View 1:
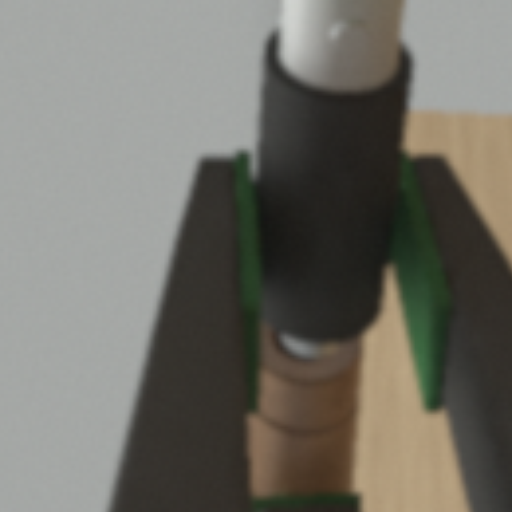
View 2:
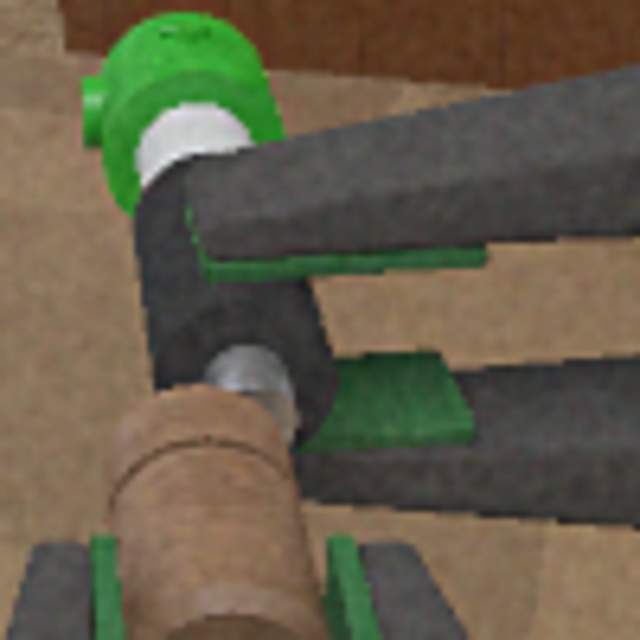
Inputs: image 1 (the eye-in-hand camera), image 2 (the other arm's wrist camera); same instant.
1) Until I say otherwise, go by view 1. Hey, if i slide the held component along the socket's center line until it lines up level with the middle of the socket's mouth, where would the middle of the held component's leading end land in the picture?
[309, 368]
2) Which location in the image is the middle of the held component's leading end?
[311, 333]
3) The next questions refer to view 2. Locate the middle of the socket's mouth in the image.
[195, 462]
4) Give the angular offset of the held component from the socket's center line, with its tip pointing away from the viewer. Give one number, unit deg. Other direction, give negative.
-2
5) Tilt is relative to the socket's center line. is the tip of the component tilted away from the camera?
no
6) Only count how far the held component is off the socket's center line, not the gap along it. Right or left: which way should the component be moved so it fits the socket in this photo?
left
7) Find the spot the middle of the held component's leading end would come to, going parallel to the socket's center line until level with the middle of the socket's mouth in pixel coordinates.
[262, 461]
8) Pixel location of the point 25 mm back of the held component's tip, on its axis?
[221, 273]
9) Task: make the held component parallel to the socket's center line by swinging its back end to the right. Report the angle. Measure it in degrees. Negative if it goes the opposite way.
0
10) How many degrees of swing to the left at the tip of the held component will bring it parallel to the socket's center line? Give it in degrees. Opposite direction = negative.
0
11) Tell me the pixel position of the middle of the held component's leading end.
[254, 423]
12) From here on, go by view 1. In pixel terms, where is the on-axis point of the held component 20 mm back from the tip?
[326, 183]
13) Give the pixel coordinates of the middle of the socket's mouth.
[304, 333]
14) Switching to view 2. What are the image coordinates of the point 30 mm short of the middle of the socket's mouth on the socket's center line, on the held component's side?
[166, 264]
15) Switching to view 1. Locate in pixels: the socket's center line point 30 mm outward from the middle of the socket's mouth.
[314, 112]
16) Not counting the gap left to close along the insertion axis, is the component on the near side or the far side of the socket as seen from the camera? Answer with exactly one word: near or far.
near
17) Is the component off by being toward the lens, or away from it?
Toward the lens, 4.7 mm.
